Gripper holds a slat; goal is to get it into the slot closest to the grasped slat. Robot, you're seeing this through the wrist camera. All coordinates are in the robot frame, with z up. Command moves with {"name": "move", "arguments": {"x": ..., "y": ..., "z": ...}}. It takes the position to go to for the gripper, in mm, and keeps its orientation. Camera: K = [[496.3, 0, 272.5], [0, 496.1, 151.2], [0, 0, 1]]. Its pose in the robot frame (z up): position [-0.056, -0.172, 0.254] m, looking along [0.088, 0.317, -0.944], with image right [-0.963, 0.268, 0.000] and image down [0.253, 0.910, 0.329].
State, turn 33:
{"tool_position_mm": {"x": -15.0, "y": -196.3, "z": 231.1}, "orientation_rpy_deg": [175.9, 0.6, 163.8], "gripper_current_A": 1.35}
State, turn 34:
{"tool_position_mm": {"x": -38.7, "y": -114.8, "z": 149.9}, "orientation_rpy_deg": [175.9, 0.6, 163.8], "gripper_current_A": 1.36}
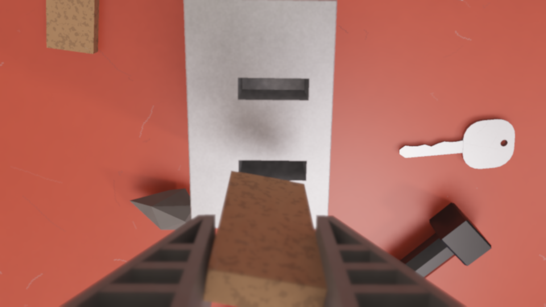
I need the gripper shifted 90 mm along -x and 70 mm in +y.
{"name": "move", "arguments": {"x": -128.7, "y": -44.8, "z": 149.9}}
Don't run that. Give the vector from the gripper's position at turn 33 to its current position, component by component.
{"x": -23.7, "y": 81.5, "z": -81.2}
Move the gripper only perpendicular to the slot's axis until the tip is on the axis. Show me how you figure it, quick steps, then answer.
Now at {"x": -38.7, "y": -114.8, "z": 149.9}
Move by {"x": -2.1, "y": 0.1, "z": 0.0}
x: -38.7 - 2.1 = -40.8
y: -114.8 + 0.1 = -114.7
z: 149.9 + 0.0 = 149.9
=> {"name": "move", "arguments": {"x": -40.8, "y": -114.7, "z": 149.9}}
